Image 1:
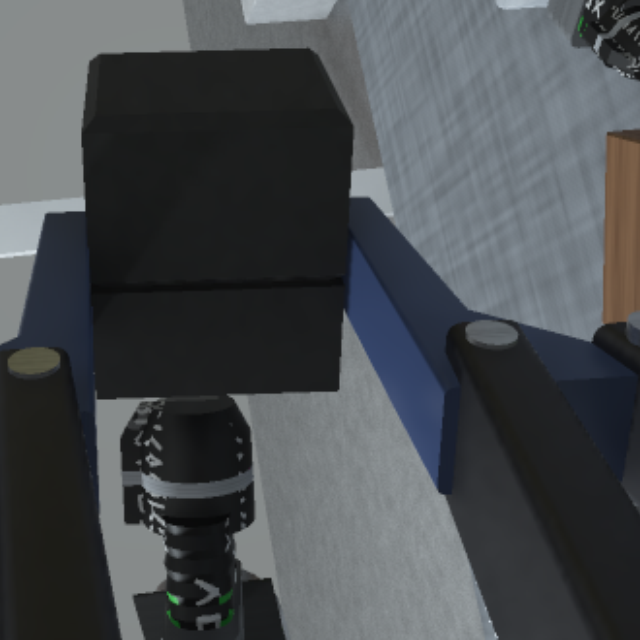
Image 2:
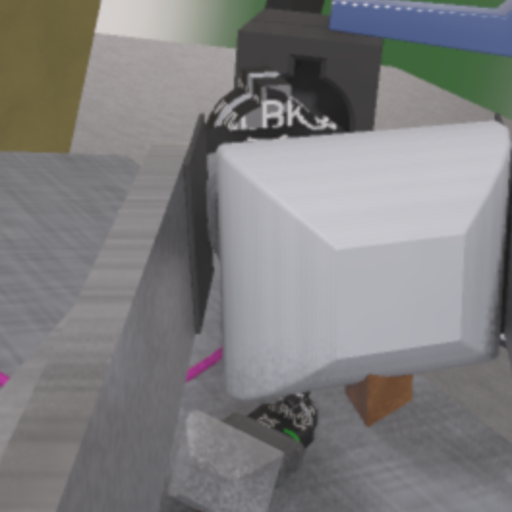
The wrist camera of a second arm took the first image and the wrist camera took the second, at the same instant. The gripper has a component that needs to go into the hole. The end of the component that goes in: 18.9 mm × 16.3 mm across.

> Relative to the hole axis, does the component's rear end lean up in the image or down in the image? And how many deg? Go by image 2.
down, 4°
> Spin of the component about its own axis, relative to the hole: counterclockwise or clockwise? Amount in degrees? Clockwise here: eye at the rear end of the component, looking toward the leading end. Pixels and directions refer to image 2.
counterclockwise, 6°
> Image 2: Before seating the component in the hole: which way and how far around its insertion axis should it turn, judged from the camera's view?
clockwise 6°
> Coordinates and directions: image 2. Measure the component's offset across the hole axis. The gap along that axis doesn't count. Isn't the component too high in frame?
Yes
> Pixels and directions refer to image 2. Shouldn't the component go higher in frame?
No
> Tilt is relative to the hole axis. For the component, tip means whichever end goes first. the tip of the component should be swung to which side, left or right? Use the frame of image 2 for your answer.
right
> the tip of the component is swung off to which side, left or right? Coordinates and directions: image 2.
left
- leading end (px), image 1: (193, 403)
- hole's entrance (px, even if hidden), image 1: (211, 339)
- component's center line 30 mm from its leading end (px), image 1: (204, 605)
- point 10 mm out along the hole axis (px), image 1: (211, 401)
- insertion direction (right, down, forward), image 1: [-0.02, -0.91, -0.42]
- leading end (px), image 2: (249, 126)
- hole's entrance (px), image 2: (301, 123)
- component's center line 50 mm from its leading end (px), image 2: (350, 239)
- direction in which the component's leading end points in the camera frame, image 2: [-0.32, -0.27, 0.91]
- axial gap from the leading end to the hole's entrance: 15.5 mm
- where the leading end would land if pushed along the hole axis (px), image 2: (261, 107)
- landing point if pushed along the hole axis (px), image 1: (192, 311)
